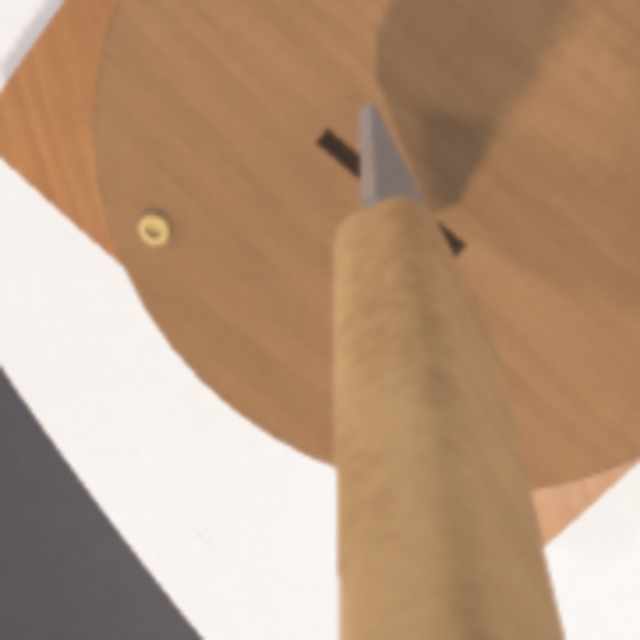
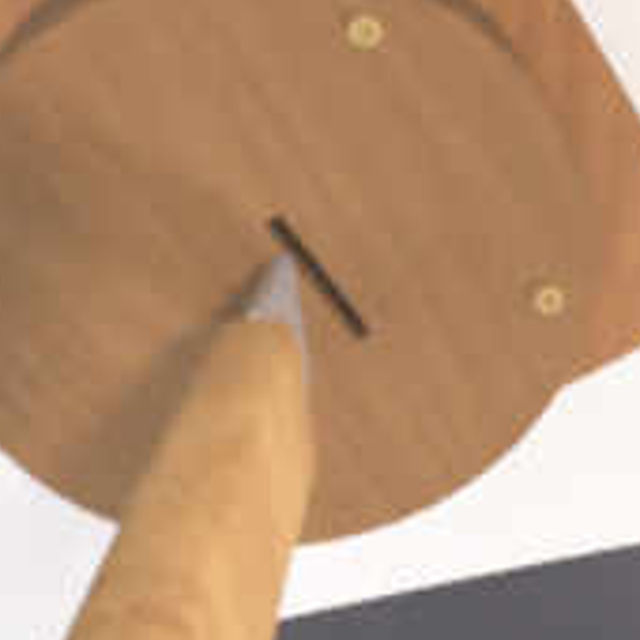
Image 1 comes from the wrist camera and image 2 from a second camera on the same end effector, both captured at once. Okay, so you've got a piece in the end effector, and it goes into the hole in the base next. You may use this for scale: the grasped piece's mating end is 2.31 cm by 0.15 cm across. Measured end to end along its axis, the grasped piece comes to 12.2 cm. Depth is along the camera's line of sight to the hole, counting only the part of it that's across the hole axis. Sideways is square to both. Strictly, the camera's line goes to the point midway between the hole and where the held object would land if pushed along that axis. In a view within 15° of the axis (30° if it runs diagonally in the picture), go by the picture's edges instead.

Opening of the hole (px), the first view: (391, 194)
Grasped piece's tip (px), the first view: (401, 163)
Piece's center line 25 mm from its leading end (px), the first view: (412, 253)
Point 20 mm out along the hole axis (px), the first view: (365, 248)
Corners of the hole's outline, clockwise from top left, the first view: (327, 127), (468, 245), (454, 259), (314, 142)
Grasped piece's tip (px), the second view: (298, 315)
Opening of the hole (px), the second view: (319, 279)
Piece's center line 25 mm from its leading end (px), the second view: (275, 376)
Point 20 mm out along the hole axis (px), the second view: (326, 344)
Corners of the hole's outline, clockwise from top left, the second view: (262, 224), (278, 214), (372, 332), (357, 341)
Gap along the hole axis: 2.7 mm
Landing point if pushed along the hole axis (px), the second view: (297, 306)
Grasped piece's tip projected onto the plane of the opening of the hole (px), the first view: (404, 157)

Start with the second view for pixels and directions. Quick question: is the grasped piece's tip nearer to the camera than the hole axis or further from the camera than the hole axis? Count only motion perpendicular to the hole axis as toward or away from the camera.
Further

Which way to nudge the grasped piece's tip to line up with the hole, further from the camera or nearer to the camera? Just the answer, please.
Nearer

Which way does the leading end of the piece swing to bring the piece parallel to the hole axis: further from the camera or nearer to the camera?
Nearer

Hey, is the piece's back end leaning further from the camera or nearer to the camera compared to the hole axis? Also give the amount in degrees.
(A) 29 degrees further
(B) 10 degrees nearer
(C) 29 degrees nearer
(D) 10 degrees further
B

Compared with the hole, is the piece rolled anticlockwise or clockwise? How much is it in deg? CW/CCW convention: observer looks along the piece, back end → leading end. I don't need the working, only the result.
Clockwise, 26 degrees

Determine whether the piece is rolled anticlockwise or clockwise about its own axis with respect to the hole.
Clockwise

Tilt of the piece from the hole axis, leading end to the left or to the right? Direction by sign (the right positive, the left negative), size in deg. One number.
+8

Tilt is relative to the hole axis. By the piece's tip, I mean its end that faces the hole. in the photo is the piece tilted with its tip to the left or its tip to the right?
right
